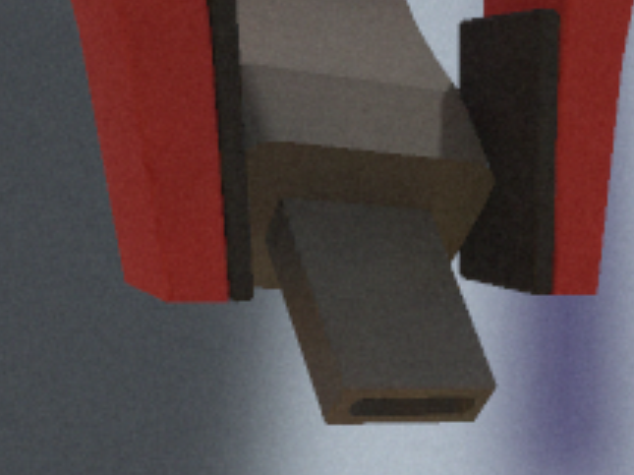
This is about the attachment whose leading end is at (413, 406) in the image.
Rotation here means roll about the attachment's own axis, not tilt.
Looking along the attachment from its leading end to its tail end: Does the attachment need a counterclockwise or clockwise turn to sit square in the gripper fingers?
counterclockwise

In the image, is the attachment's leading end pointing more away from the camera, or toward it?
toward

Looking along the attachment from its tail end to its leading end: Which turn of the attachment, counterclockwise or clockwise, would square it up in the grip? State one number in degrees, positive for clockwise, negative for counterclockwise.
5

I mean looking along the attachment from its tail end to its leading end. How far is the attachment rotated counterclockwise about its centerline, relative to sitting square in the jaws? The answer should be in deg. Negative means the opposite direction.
5
